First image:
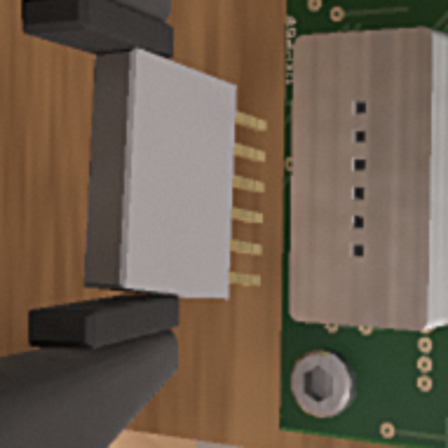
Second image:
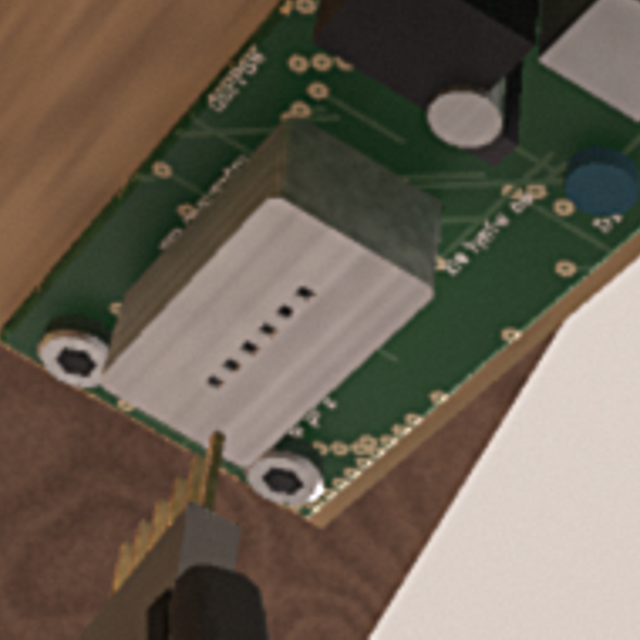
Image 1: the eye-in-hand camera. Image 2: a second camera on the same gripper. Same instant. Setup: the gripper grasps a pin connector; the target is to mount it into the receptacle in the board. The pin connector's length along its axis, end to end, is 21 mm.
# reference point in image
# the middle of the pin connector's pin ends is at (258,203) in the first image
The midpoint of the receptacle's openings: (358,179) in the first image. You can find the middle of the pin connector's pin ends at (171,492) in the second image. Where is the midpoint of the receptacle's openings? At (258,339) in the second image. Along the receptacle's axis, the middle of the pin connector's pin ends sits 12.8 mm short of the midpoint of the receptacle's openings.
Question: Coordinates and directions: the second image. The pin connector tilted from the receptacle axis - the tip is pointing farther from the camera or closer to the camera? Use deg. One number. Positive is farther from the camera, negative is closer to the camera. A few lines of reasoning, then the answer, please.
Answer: Tip at (171,492)
10 mm back along its center line: (145,628)
If it were straight, that would be at (136,638)
The difference has a component of 10.4 px closer to the camera
At about 9.49 px/mm, that's 10.4 / 9.49 = 1.1 mm
Its tail end leans asin(1.1 / 10) = 6° that way, so its tip points farther from the camera
Answer: 6
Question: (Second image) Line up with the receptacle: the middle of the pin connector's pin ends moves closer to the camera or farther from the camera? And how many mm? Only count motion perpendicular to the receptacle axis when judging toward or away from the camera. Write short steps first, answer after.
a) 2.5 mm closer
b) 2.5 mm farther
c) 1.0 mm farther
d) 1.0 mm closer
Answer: The second image: tip at (171,492), receptacle at (258,339)
The first image: tip at (258,203), receptacle at (358,179)
Let g be the gap along the axis, d the offset away from the second image's camera, and s the offset to the right in the second image
s ≈ -3.5 mm
In the second image it looks 10.5 mm out along the axis: 0.78 g + 0.63 d + 0.01 s = 10.5
In the first image it looks 2.3 mm across the axis (down is positive): 0.92 d - 0.4 s = 2.3
Solving: g = 12.7 mm, d = 1.0 mm
Answer: d
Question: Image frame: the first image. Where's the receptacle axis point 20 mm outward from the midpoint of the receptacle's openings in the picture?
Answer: (244,174)
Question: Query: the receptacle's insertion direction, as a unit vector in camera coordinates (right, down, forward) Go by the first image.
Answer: [0.55, -0.01, 0.83]
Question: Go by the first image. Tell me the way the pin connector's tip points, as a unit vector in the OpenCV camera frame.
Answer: [0.55, 0.10, 0.83]
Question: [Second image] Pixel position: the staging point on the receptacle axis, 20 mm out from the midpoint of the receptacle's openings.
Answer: (202,602)
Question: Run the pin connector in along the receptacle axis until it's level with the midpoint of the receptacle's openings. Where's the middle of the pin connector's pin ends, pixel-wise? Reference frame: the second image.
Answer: (210,335)
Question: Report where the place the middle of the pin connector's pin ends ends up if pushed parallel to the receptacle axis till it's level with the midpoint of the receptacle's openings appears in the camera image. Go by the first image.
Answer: (329,202)
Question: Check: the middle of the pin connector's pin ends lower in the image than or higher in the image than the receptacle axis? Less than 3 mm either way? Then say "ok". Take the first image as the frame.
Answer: ok
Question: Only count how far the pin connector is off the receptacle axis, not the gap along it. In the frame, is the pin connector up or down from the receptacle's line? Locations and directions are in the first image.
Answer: It's down from the line in the frame.
